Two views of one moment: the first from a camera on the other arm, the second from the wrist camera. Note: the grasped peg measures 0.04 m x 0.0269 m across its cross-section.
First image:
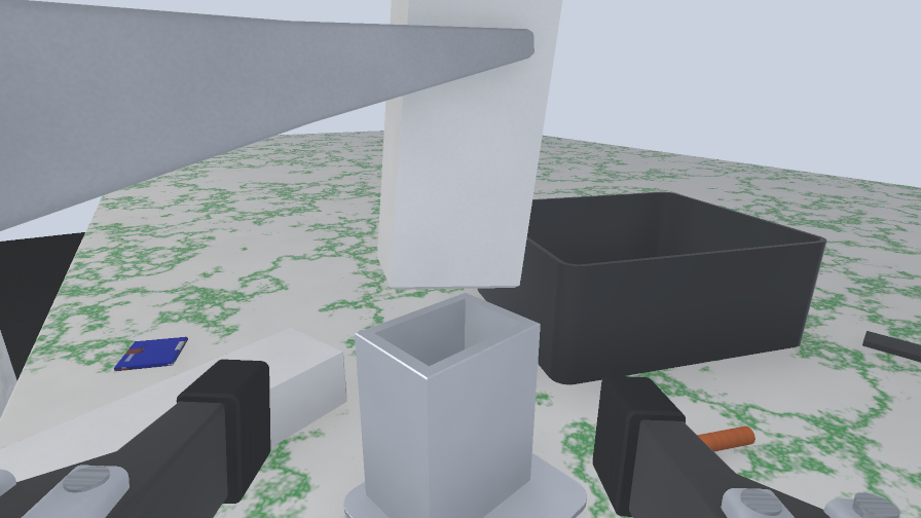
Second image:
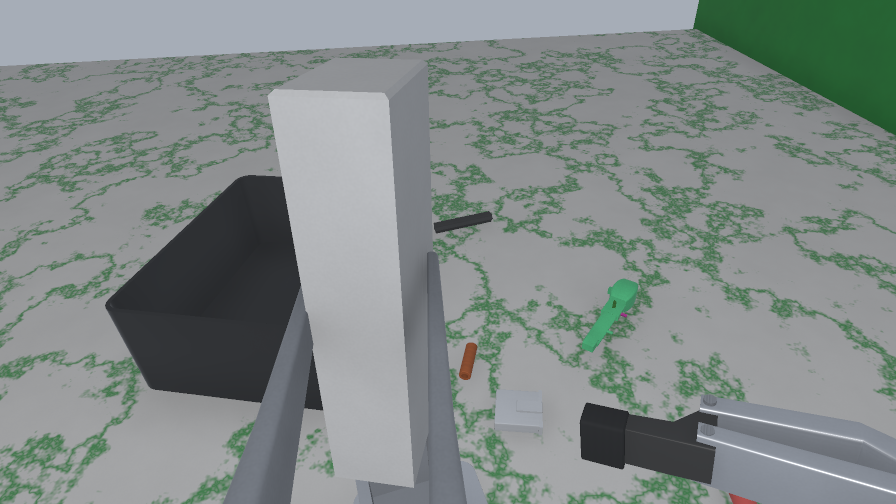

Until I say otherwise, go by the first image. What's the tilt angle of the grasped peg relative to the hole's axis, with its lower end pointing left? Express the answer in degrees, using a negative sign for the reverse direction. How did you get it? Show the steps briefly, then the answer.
Lower end at [445, 274]
50 mm back along its center line: [461, 112]
If it were straight, that would be at [444, 111]
The difference has a component of 16.9 px right
At about 3.46 px/mm, that's 16.9 / 3.46 = 4.9 mm
Its tail end leans asin(4.9 / 50) = 6° that way, so its lower end points left
Final answer: 6

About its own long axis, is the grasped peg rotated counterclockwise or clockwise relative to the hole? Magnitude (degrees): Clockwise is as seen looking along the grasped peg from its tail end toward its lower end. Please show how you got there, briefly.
Across its lower end, its midline runs from [386, 274] to [499, 273]
Matched to the hole, that would run from [398, 284] to [485, 265]
So it's rolled about 27° clockwise
Final answer: 27° clockwise

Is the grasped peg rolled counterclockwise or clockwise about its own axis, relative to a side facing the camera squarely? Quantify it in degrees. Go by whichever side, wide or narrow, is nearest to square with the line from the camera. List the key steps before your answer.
Across its lower end, its midline runs from [386, 274] to [499, 273]
Square to the camera, that would run from [386, 268] to [503, 279]
So it's rolled about 17° counterclockwise
Final answer: 17° counterclockwise

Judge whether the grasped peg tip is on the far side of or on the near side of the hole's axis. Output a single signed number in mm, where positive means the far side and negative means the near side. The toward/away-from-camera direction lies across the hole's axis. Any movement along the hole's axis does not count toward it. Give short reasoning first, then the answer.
The first image: lower end at [445, 274], hole at [449, 327]
The second image: lower end at [390, 436], hole at [402, 465]
Let g be the gap along the axis, d the offset away from the first image's camera, and s the offset to the right in the first image
s ≈ -1.3 mm
In the first image it looks 17.1 mm out along the axis: 0.89 g + 0.45 d = 17.1
In the second image it looks -2.7 mm across the axis (right is positive): -0.8 d + 0.6 s = -2.7
Solving: g = 18.0 mm, d = 2.4 mm
Final answer: 2.4

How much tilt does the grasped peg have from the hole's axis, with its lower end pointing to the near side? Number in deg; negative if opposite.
1

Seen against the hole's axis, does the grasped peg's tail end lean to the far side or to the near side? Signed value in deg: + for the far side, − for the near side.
1

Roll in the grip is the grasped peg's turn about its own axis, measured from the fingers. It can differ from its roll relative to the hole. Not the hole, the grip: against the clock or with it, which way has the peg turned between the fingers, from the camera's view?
with

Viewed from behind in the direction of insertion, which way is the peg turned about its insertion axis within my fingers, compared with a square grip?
Clockwise

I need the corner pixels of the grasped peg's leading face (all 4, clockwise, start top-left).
[381, 261], [487, 261], [514, 287], [393, 289]

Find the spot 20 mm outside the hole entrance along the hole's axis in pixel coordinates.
[449, 270]

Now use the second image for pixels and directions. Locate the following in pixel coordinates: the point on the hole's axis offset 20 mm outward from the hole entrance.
[397, 433]

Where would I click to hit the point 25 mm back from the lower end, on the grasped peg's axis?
[385, 385]

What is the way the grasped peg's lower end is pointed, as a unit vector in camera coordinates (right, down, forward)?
[0.01, 0.86, 0.50]

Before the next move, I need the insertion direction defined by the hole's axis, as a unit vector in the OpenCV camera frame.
[0.03, 0.81, 0.58]

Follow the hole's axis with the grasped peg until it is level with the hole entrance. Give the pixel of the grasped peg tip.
[395, 465]

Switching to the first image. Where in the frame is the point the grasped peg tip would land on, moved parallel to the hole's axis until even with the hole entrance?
[445, 324]

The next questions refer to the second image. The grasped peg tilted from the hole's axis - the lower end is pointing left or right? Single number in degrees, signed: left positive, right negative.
3
